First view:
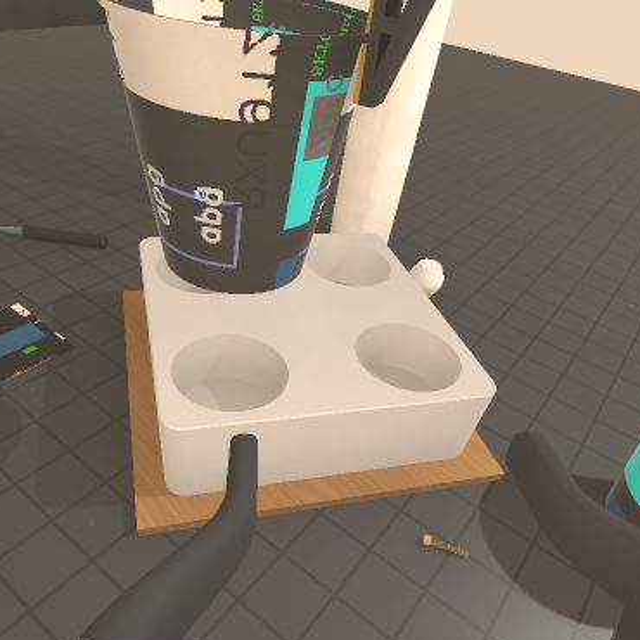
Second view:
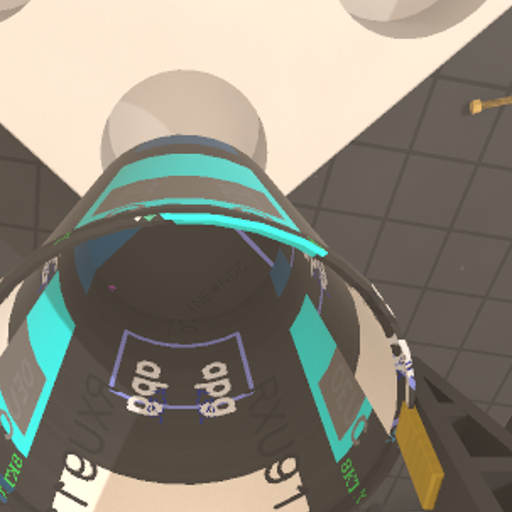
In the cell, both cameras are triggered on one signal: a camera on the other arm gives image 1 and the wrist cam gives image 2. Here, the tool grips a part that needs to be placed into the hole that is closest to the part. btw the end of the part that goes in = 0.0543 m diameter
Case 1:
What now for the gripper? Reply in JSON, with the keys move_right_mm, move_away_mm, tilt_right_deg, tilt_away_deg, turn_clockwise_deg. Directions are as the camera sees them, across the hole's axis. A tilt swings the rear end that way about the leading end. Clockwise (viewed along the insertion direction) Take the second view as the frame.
{"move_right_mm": 0.0, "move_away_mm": -0.5, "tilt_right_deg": 0, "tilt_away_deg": 0, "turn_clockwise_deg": 0}
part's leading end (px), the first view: (234, 256)
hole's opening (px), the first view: (230, 369)
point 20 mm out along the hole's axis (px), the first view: (231, 336)
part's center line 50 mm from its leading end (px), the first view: (240, 114)
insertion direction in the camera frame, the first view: [-0.10, 0.69, 0.72]
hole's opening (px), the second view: (183, 158)
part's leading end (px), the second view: (183, 235)
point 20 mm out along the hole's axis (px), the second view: (183, 179)
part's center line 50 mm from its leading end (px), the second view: (184, 338)
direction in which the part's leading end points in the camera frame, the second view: [0.00, -0.59, 0.81]
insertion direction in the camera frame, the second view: [0.00, -0.59, 0.81]
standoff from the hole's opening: 60 mm
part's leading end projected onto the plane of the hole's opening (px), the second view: (183, 159)
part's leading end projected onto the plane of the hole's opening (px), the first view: (229, 370)
